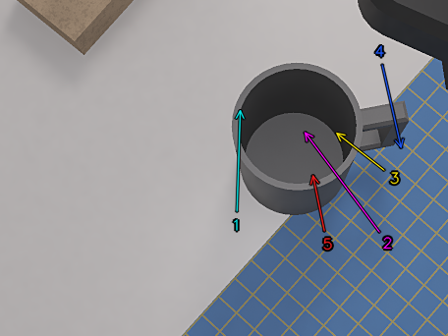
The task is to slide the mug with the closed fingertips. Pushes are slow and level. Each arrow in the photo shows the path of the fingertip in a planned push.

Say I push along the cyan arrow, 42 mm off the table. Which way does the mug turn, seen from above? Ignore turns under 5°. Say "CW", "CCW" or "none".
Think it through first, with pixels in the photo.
The push goes from [236, 211] to [240, 110].
In the photo, it goes mostly up.
The center of mass is at [305, 145].
The push's line passes left of the center of mass.
Pushing up, left of the center of mass, turns it clockwise.
Answer: CW
